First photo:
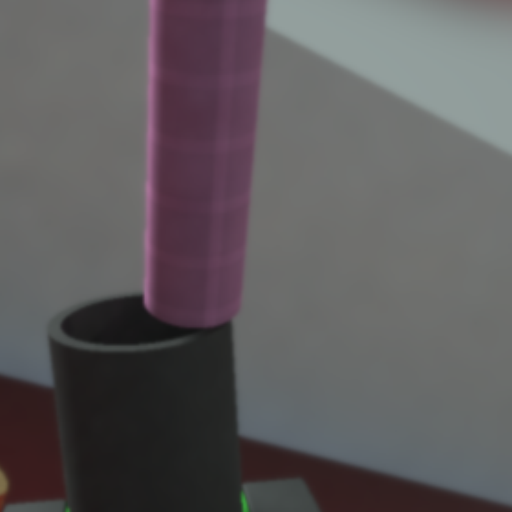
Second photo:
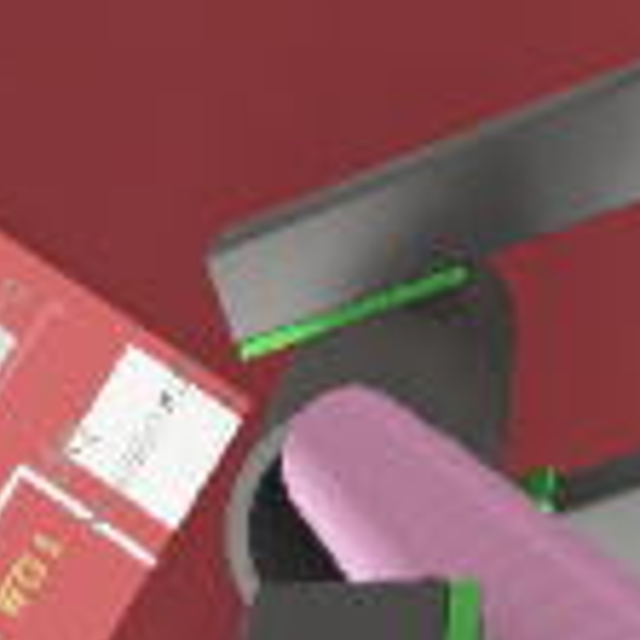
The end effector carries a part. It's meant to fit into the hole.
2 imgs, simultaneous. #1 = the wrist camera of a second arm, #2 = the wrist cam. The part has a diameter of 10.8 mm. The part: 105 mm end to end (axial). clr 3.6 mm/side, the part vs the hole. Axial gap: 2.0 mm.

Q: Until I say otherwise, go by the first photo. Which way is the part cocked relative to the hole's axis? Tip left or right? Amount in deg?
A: 5° left

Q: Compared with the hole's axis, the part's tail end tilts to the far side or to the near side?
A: Near side

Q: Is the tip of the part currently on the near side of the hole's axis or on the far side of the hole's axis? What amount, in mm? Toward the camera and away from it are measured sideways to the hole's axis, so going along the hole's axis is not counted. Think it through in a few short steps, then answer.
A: The first photo: tip at [192, 301], hole at [139, 317]
The second photo: tip at [353, 459], hole at [361, 532]
Let g be the gap along the axis, d the offset away from the first photo's camera, and s the offset to the right in the first photo
s ≈ 6.2 mm
In the first photo it looks 1.3 mm out along the axis: 0.95 g + 0.31 d - 0.01 s = 1.3
In the second photo it looks -2.1 mm across the axis (right is positive): -0.84 d - 0.54 s = -2.1
Solving: g = 1.9 mm, d = -1.5 mm
Answer: 1.5 mm to the near side
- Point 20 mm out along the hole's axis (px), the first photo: [123, 141]
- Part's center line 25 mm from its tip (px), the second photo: [396, 502]
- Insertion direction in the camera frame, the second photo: [0.01, -0.04, 1.00]
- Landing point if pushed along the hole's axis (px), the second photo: [355, 451]
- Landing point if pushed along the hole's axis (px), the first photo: [193, 317]
